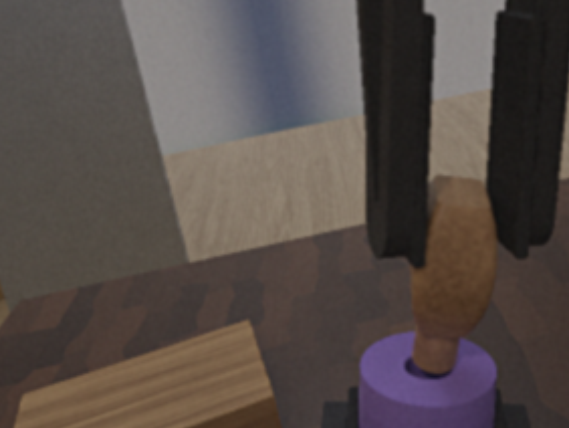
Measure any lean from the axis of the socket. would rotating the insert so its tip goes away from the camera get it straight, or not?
no

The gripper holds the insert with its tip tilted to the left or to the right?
The tip is tilted to the left.

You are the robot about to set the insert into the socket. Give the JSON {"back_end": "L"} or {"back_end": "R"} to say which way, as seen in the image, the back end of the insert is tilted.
{"back_end": "R"}

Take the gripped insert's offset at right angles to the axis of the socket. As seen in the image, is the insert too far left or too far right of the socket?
Too far right

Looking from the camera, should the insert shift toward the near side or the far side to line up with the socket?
Near side

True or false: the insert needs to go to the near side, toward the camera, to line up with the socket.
True
